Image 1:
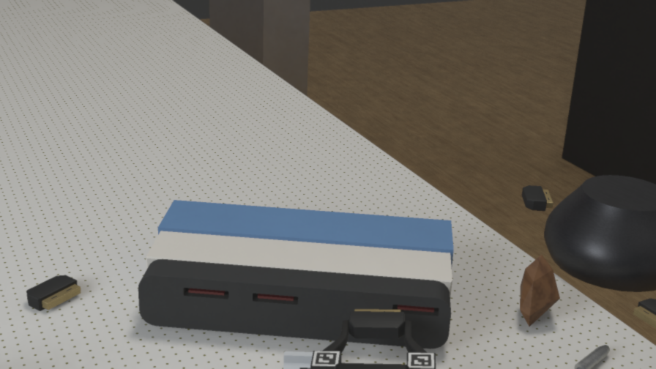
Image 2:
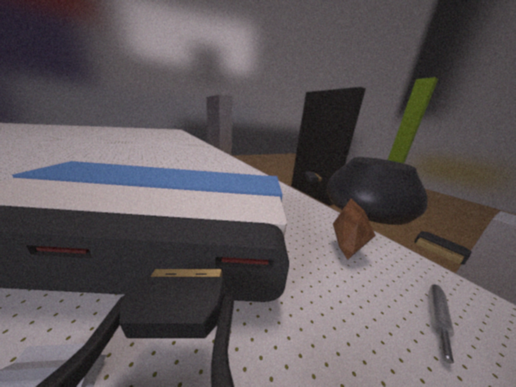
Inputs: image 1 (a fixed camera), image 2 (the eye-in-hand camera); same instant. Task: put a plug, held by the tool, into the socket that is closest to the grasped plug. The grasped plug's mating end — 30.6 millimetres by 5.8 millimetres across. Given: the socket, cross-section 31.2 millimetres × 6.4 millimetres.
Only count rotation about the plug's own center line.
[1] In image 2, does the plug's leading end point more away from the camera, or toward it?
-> Away
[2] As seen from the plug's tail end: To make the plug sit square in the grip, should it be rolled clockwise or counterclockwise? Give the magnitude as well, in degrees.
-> 0°
